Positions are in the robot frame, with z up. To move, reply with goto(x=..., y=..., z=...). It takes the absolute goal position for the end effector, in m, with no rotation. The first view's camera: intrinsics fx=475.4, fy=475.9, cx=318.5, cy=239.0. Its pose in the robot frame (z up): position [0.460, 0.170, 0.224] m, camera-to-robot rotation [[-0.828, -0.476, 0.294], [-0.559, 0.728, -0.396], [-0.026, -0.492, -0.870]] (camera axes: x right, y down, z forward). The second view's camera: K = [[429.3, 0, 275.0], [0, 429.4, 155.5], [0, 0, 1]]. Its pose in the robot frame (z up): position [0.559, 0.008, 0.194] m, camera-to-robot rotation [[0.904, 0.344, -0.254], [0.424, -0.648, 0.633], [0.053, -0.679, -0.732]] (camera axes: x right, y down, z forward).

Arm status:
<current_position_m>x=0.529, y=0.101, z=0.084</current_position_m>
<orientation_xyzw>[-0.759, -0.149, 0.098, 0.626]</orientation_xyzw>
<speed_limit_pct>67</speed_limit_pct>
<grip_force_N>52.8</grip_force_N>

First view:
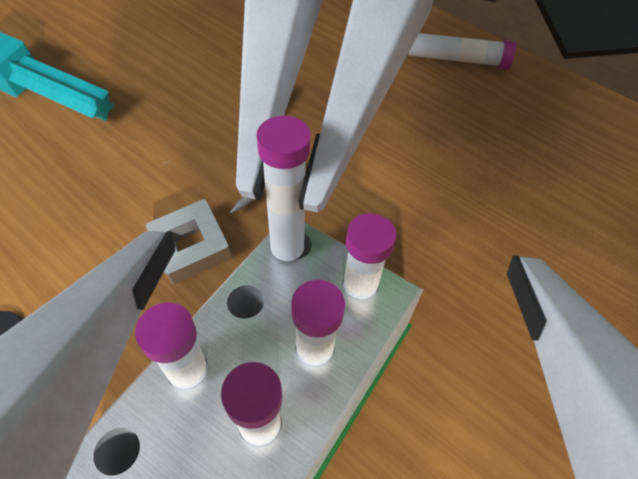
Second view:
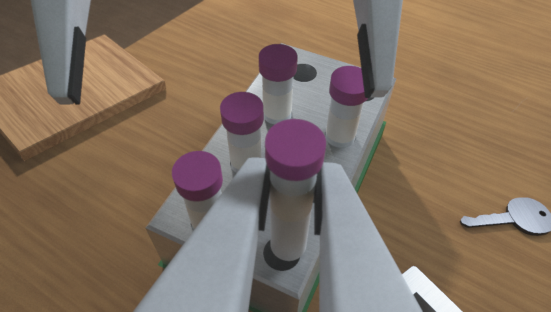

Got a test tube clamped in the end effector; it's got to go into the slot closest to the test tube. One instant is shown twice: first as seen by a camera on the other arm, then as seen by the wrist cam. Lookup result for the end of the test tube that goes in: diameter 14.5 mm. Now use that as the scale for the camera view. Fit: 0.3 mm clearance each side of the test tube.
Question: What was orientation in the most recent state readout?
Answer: [-0.759, -0.149, 0.098, 0.626]
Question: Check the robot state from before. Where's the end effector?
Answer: x=0.529, y=0.101, z=0.084
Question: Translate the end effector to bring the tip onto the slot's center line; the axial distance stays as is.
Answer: goto(x=0.528, y=0.097, z=0.084)
